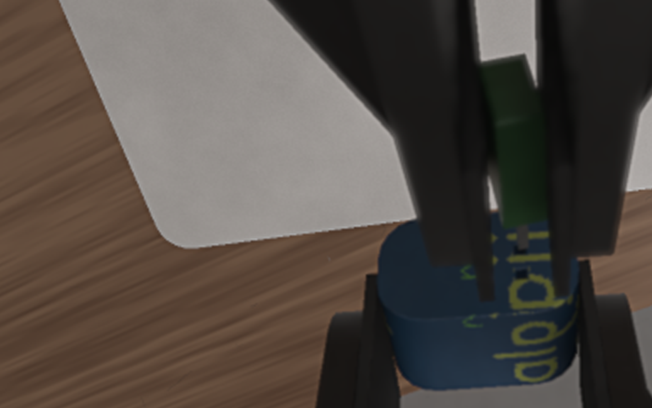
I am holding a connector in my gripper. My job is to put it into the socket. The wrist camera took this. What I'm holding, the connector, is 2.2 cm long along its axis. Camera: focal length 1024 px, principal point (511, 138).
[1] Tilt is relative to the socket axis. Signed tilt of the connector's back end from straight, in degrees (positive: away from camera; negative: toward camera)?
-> -1.9°

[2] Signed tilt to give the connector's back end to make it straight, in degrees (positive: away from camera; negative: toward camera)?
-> +1.9°

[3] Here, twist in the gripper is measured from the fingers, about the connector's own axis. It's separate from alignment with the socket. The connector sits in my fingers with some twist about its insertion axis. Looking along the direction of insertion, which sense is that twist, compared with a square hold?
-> Counterclockwise

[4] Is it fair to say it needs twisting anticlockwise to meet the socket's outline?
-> No

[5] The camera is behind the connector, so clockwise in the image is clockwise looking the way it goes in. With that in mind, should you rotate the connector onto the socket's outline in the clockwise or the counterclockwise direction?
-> Rotate it in the clockwise direction.

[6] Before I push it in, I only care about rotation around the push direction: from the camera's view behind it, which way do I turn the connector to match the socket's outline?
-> Clockwise

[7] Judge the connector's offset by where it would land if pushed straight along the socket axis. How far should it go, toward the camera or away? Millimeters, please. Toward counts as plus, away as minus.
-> -3.8 mm

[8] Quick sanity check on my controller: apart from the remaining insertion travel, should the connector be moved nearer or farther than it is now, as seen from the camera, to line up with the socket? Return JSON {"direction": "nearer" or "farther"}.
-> {"direction": "farther"}
